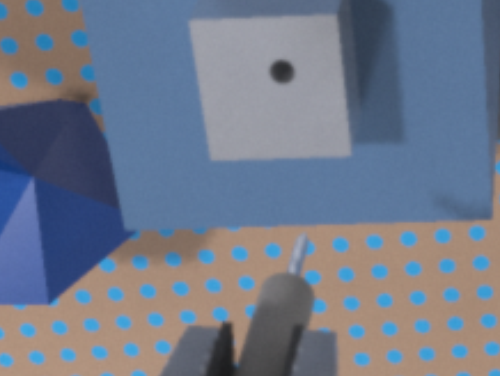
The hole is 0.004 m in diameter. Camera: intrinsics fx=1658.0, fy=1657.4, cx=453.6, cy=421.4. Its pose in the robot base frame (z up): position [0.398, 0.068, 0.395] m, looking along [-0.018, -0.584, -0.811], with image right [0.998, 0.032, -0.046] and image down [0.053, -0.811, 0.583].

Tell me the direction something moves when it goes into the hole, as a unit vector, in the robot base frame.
[0.00, 0.00, -1.00]

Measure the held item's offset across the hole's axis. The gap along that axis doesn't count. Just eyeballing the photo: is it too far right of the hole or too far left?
It's too far right.

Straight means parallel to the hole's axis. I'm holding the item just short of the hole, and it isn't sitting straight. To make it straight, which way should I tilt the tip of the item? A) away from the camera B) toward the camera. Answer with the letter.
B

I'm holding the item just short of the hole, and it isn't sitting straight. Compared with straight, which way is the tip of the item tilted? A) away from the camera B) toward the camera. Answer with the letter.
A

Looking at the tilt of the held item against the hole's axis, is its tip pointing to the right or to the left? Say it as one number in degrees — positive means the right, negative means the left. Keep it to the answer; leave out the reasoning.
1

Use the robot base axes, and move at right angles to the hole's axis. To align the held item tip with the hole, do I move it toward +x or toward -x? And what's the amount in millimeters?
-x, 6 mm

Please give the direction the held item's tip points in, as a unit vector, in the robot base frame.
[0.00, -0.04, -1.00]

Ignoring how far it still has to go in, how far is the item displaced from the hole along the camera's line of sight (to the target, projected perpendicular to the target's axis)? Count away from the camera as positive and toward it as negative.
+14 mm

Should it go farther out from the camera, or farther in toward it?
Farther in toward the camera, 14 mm.

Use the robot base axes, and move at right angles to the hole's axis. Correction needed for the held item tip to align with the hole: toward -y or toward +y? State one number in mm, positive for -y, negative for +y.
-16
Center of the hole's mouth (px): [282, 72]
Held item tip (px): [304, 232]
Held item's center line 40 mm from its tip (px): [266, 372]
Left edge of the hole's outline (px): [269, 68]
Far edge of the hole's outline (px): [279, 83]
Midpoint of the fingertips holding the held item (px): [266, 372]
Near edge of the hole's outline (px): [285, 60]
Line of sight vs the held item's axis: 28 degrees
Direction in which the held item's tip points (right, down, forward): [0.05, -0.55, 0.84]

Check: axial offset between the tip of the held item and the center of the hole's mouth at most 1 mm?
No
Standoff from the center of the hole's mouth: 21 mm
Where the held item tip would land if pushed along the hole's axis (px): [320, 168]
